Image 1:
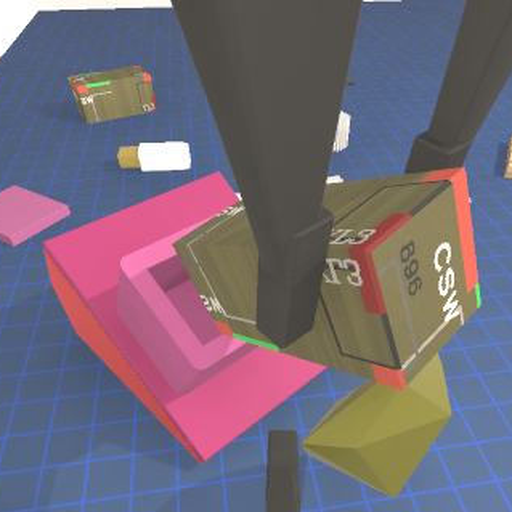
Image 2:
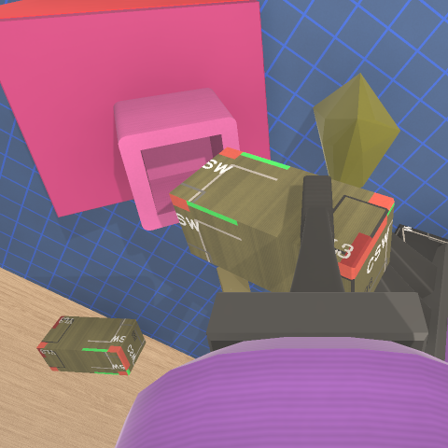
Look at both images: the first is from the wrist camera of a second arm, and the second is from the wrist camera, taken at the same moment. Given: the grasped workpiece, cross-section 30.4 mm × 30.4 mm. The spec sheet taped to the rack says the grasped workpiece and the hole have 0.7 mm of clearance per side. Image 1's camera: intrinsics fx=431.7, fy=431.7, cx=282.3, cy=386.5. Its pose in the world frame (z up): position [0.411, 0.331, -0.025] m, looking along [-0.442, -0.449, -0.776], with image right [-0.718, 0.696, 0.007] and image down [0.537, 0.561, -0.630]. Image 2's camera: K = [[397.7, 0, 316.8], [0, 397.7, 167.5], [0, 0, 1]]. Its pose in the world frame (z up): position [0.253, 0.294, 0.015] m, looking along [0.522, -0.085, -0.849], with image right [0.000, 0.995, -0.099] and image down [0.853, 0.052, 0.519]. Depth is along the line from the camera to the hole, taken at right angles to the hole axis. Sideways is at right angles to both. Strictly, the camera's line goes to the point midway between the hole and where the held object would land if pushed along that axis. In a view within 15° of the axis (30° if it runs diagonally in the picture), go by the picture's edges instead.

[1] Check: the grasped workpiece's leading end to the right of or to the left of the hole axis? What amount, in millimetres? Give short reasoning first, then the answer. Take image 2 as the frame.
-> Tip at (207, 199), hole at (188, 175)
Gap along the axis ≈ 20.9 mm
Pushed straight in, it lands at (196, 173)
Its miss has a component of 7.8 px to the right
Scale that way ≈ 2.46 px/mm
Offset = 7.8 / 2.46 = 3.2 mm
Answer: Right, 3.2 mm
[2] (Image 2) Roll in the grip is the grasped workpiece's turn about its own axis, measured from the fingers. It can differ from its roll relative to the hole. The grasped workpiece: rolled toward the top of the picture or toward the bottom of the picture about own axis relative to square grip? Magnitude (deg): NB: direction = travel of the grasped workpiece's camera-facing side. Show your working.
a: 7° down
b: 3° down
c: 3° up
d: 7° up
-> Across its tip, its midline runs from (180, 223) to (231, 178)
Square in the fingers, that would run from (179, 219) to (232, 181)
So it's rolled about 7° toward the bottom of the picture
Answer: a
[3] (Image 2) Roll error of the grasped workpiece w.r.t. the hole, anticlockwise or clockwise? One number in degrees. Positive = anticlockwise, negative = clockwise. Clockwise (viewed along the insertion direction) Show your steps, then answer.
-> Across its tip, its midline runs from (180, 223) to (231, 178)
Matched to the hole, that would run from (179, 219) to (232, 181)
So it's rolled about 7° anticlockwise
Answer: 7
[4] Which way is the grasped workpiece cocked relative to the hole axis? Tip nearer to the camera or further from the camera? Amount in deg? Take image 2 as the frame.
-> Nearer, 7°
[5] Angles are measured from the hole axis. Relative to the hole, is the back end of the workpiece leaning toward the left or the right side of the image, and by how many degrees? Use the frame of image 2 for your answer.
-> Toward the right side, 33 degrees
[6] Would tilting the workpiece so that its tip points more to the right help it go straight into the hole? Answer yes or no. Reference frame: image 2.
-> yes
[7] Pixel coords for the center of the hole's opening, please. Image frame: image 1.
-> (212, 287)
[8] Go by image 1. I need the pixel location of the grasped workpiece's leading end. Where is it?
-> (234, 264)
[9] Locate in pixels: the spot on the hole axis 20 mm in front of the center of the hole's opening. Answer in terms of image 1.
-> (227, 258)
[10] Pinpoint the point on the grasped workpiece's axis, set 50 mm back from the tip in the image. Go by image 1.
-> (358, 276)
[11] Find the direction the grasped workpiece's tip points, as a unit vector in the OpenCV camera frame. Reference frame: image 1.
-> [-0.64, -0.26, 0.73]
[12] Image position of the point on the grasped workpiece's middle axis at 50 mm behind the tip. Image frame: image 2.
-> (321, 243)
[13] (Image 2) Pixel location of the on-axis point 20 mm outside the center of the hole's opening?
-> (199, 200)
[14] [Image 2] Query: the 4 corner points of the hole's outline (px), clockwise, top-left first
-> (140, 150), (221, 134), (230, 196), (157, 215)
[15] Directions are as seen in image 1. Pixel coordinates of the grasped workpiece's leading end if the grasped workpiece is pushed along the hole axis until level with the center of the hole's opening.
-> (218, 294)
